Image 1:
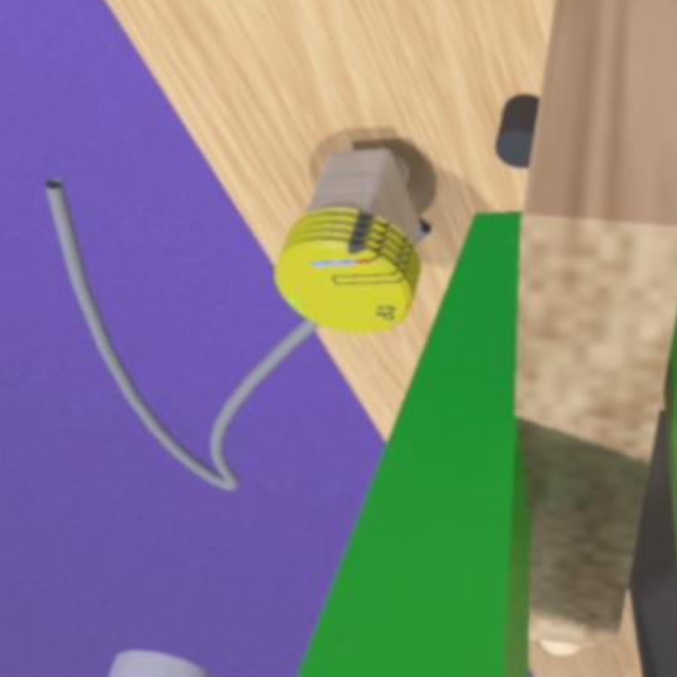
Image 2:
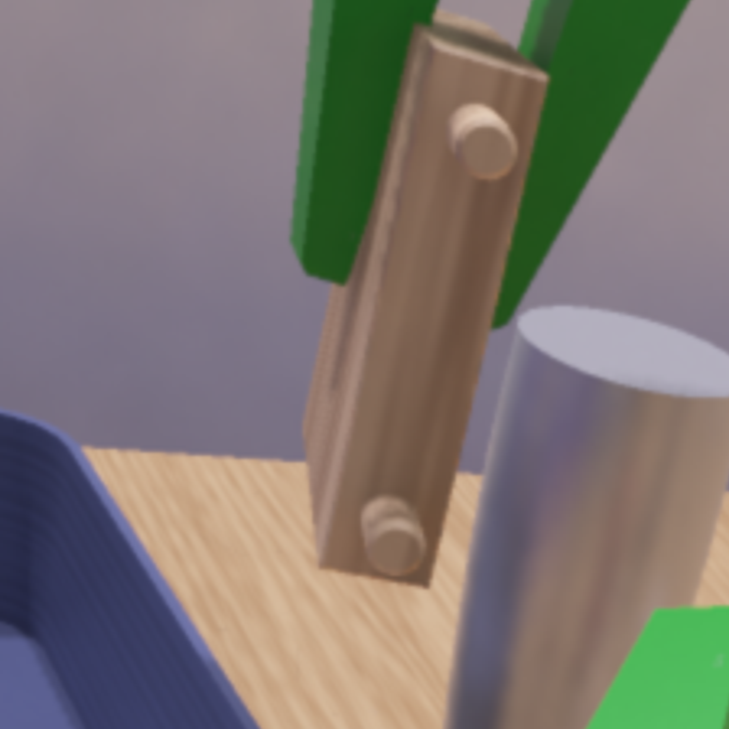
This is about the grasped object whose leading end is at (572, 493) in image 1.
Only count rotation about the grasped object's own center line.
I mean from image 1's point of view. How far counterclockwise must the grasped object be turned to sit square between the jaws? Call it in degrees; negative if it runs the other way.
4

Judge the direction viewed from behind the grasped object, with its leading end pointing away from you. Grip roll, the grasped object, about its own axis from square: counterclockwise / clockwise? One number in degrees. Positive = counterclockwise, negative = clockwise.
-4
